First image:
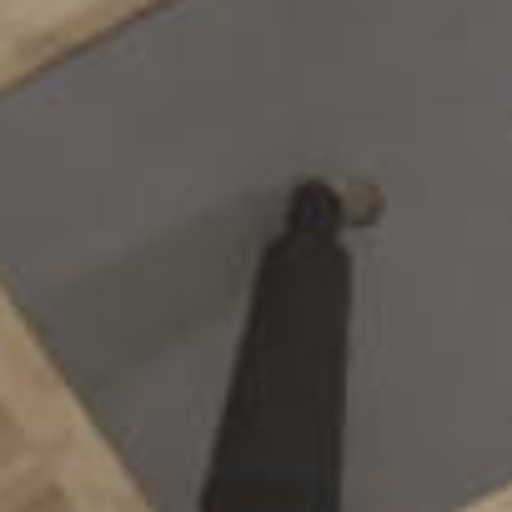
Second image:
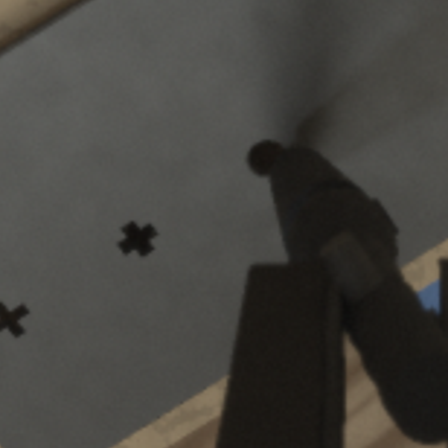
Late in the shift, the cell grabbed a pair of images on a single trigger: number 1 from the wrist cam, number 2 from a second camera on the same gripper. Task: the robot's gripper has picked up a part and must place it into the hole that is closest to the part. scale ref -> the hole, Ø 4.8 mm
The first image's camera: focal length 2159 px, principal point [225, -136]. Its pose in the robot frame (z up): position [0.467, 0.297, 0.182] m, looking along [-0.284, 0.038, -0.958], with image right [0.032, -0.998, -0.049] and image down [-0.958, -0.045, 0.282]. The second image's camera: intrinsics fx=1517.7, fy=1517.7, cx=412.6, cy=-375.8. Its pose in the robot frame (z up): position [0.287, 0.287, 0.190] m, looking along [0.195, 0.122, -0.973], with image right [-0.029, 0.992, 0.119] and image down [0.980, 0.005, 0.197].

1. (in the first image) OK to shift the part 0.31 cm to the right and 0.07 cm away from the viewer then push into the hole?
Not yet. Swing the part's tail end 6 deg to the right and 19 deg toward the viewer, pivoting on its tip. Then make that move, and guide it straight in.

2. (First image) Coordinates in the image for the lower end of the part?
[316, 200]

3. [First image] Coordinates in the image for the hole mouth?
[353, 204]

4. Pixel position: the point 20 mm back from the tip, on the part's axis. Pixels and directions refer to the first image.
[288, 386]

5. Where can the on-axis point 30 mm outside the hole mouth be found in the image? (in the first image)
[356, 389]

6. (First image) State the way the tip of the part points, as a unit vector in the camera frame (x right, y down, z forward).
[0.14, -0.58, 0.81]

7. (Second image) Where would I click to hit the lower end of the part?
[292, 165]

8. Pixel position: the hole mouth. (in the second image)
[267, 158]

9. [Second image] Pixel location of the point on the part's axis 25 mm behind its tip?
[321, 214]

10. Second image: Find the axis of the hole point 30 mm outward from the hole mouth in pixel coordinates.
[274, 313]

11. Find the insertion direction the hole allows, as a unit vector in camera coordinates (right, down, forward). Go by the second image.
[-0.12, -0.20, 0.97]

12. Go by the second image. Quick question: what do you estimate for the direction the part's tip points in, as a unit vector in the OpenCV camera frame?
[-0.20, 0.13, 0.97]

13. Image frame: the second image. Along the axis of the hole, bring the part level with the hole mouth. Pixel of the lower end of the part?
[292, 162]

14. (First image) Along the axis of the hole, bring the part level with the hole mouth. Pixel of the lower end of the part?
[316, 196]
